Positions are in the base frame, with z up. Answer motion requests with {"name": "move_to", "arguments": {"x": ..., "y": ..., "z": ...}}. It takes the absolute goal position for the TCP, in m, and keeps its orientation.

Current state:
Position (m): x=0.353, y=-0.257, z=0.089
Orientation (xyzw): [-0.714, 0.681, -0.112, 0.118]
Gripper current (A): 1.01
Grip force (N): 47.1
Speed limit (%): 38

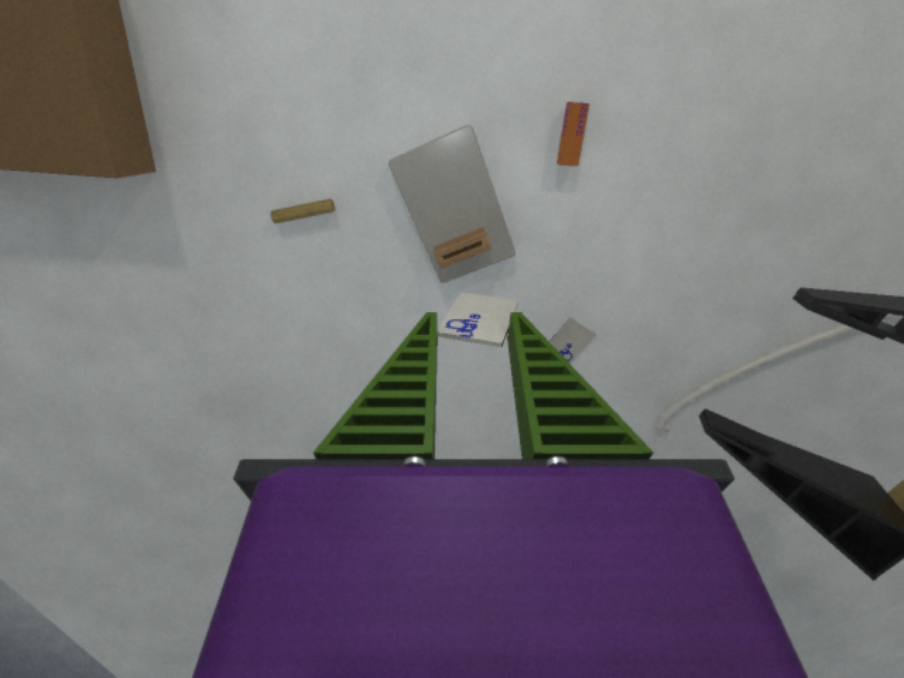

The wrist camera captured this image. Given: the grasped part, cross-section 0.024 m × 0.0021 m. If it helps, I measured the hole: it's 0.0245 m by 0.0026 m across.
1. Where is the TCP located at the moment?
x=0.353, y=-0.257, z=0.089
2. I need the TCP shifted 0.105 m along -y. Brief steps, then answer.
Now at x=0.353, y=-0.257, z=0.089
Move by x=0.000, y=-0.105, z=0.000
x: 0.353 + 0.000 = 0.353
y: -0.257 - 0.105 = -0.362
z: 0.089 + 0.000 = 0.089
Answer: {"name": "move_to", "arguments": {"x": 0.353, "y": -0.362, "z": 0.089}}
